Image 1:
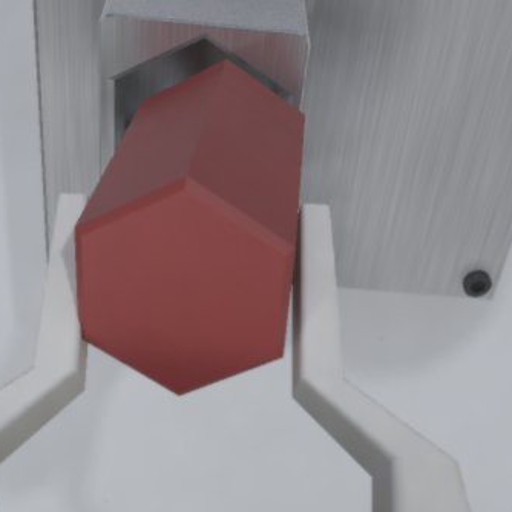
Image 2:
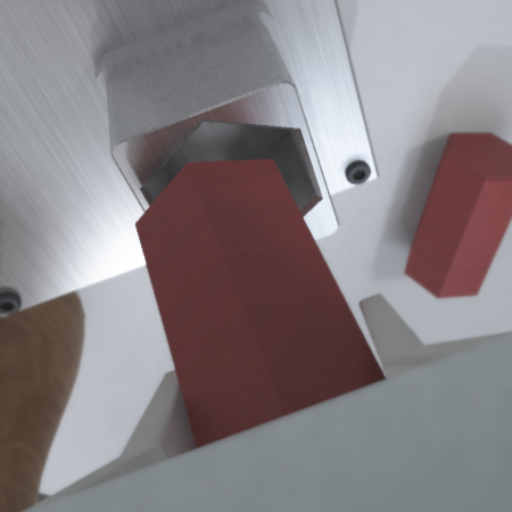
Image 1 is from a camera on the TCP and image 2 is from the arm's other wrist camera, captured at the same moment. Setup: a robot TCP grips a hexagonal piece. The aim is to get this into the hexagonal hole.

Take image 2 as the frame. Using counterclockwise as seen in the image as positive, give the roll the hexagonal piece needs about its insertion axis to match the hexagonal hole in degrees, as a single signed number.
-1.9
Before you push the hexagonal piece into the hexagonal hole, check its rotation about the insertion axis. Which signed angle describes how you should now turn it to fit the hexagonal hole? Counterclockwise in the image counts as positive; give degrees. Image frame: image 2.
-1.9°
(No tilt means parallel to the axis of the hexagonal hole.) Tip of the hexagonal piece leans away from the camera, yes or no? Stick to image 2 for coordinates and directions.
No
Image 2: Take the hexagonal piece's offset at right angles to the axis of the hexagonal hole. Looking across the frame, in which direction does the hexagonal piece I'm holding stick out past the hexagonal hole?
To the left.
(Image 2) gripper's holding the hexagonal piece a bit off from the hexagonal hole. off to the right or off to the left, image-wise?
to the left
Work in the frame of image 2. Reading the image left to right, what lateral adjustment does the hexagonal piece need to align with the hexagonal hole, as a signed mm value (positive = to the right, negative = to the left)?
+4.3 mm
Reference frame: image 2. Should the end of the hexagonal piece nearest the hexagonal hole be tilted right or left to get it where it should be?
right
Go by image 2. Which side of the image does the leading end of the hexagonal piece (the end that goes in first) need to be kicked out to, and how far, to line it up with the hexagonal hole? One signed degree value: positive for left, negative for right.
-5.8°
